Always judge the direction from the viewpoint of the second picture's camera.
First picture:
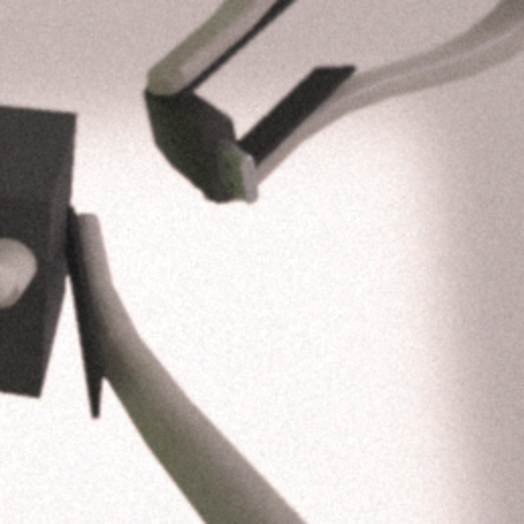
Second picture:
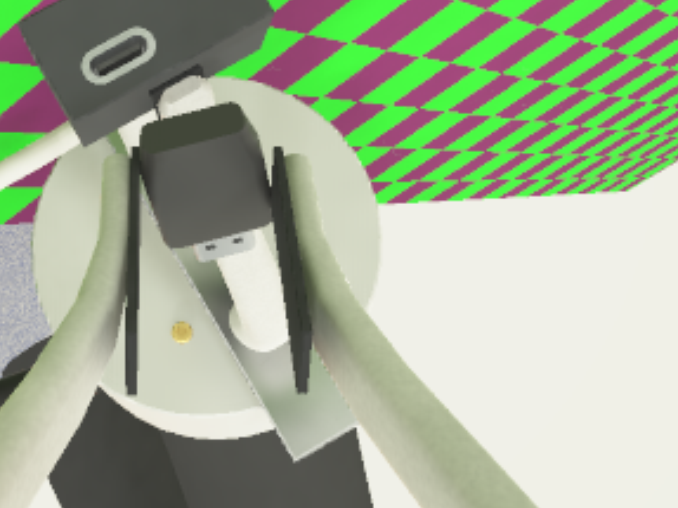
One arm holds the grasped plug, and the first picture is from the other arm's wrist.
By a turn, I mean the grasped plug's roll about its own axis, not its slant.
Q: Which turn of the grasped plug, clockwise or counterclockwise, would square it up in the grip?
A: Clockwise
